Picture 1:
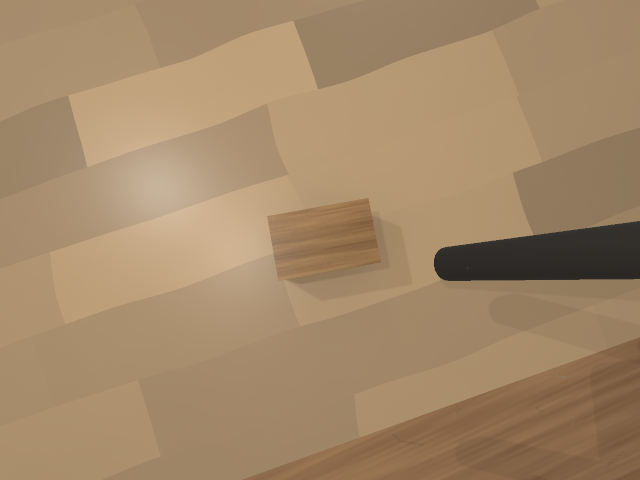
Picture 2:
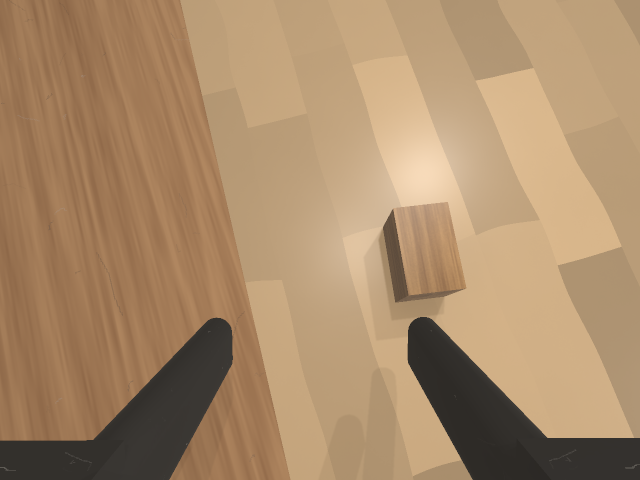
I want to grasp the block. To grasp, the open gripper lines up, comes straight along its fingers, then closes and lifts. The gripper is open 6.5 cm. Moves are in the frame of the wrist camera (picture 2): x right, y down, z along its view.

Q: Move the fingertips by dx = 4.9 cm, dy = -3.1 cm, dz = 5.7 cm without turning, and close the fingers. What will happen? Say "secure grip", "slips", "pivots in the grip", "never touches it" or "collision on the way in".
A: secure grip

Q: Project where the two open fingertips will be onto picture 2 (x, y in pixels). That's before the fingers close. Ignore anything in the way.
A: (351, 255) and (476, 254)

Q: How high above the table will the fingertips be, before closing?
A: 1.5 cm
